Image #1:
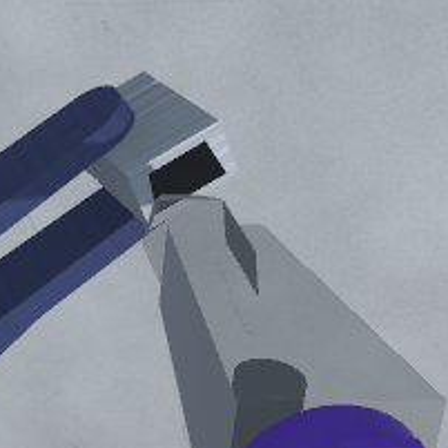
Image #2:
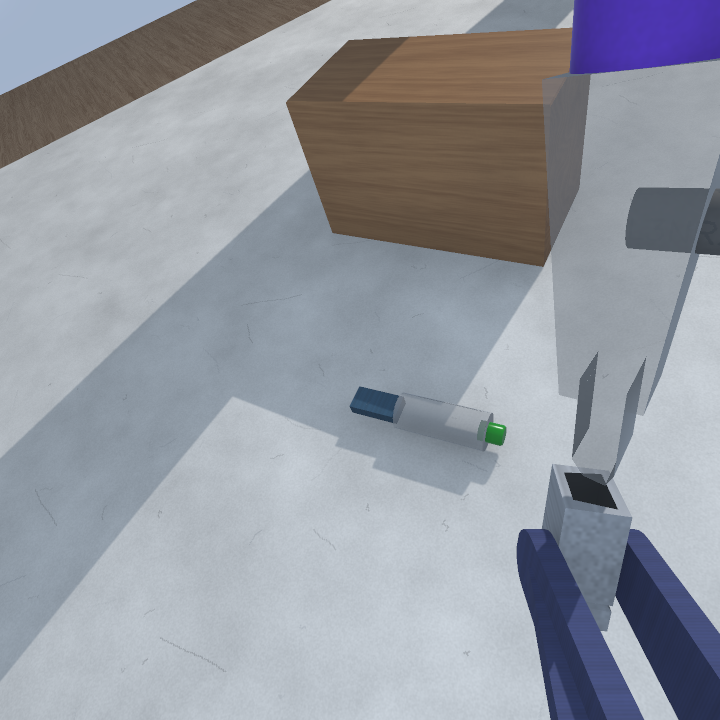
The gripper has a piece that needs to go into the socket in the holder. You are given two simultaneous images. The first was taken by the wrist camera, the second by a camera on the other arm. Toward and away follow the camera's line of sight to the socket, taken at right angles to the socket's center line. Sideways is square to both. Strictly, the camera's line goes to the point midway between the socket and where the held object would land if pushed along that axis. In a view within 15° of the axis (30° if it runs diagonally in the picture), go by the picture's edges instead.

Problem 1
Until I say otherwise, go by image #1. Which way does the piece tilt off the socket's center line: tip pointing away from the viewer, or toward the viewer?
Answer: away
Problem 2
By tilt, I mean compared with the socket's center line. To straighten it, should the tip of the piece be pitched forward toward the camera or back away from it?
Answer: The tip should be pitched forward toward the camera.
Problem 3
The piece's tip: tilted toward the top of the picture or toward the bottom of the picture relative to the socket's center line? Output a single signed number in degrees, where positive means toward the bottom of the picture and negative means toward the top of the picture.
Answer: -10
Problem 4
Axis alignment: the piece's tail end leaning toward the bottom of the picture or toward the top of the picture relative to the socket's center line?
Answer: down
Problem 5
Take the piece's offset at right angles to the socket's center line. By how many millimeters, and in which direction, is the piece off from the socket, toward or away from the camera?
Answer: 2.1 mm toward the camera
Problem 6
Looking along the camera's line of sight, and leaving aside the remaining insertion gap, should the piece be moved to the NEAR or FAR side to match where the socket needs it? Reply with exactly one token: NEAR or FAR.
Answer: FAR
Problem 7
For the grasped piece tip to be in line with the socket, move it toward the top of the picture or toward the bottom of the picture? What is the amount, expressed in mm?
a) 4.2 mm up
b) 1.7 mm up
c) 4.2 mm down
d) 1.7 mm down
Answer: a
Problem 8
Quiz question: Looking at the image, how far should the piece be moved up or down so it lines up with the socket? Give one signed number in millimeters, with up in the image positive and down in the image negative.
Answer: +4.2 mm
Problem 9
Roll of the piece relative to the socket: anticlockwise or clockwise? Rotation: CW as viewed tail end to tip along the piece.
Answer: clockwise
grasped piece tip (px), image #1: (178, 206)
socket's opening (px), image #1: (184, 175)
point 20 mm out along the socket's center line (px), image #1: (255, 230)
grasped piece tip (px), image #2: (598, 470)
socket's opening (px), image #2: (588, 488)
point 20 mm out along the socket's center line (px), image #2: (607, 390)
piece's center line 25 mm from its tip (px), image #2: (615, 347)
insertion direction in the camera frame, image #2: [-0.03, 0.95, 0.30]
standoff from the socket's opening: 6.4 mm
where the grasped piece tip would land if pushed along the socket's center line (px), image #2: (592, 501)
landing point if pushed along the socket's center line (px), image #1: (157, 189)
